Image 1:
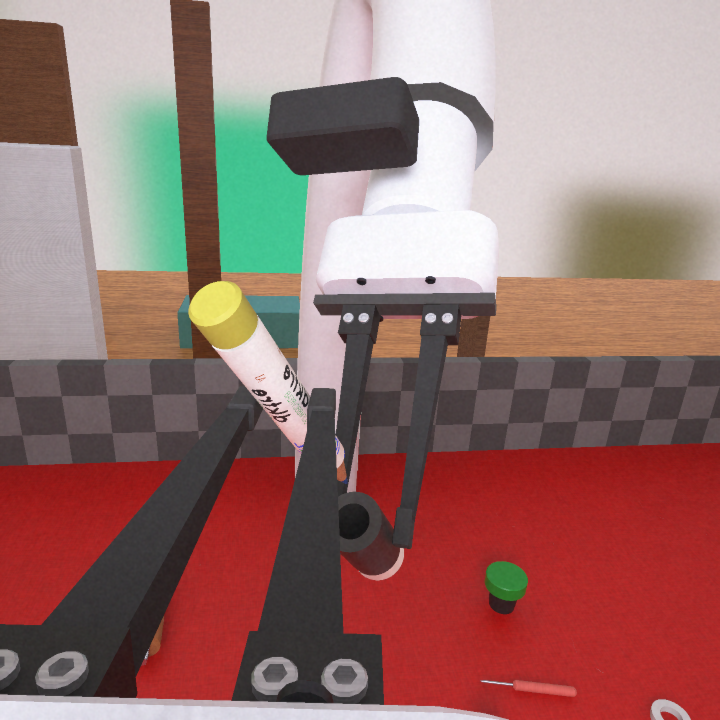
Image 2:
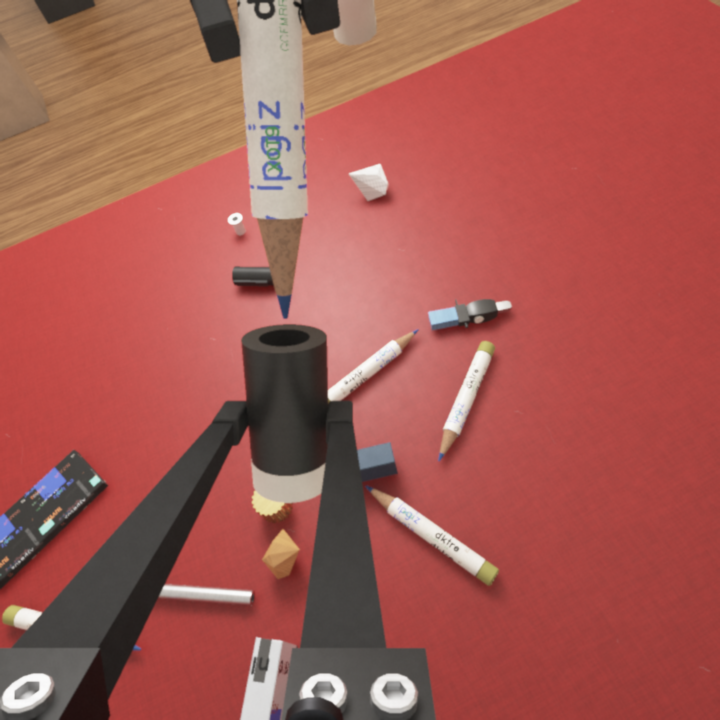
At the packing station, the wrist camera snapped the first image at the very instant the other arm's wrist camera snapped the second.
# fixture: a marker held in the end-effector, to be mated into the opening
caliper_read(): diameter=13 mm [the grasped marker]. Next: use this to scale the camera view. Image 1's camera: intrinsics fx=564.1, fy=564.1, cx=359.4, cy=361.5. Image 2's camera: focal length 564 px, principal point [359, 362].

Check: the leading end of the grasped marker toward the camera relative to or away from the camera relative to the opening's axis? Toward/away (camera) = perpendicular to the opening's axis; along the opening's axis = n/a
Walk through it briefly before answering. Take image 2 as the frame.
Image 2: leading end at [285, 318], opening at [284, 337]
Image 1: leading end at [346, 482], opening at [351, 521]
Let g be the gap along the axis, d the offset away from image 2's camera, and s the offset to the right in image 2
s ≈ 0.5 mm
In image 2 it looks 4.8 mm out along the axis: 0.94 g + 0.33 d = 4.8
In image 1 it looks 12.2 mm out along the axis: 0.4 g - 0.68 d + 0.62 s = 12.2
Solving: g = 9.3 mm, d = -12.0 mm
Answer: Toward
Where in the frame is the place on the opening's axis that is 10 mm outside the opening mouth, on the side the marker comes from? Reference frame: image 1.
[344, 512]
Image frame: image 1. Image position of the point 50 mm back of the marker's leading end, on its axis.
[303, 423]
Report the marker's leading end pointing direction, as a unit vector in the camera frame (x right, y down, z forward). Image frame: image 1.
[0.25, 0.54, 0.81]
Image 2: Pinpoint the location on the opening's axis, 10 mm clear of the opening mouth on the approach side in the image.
[282, 302]
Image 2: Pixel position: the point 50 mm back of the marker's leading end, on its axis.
[274, 98]
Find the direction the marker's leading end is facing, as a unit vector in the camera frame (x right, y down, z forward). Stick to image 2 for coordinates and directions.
[0.00, 0.93, 0.38]
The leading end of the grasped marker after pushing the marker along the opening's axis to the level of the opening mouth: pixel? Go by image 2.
[287, 353]
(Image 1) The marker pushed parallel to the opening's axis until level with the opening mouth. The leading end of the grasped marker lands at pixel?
[352, 491]
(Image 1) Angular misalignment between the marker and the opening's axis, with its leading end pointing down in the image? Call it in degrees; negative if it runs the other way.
0
